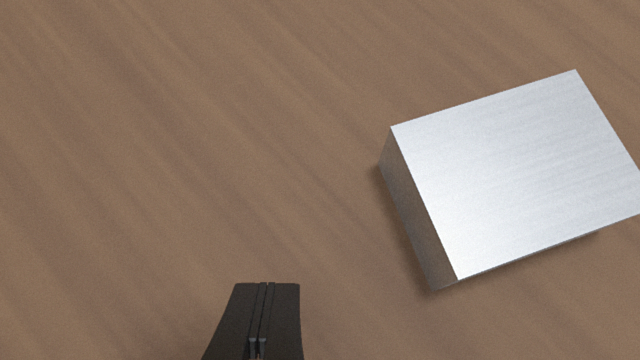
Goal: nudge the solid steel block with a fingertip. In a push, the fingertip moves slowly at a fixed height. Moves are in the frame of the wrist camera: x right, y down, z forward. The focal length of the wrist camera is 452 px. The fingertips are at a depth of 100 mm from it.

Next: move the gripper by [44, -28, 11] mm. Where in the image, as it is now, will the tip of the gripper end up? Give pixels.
[450, 165]

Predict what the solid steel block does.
It slides, and turns clockwise by about 15° (seen from above).
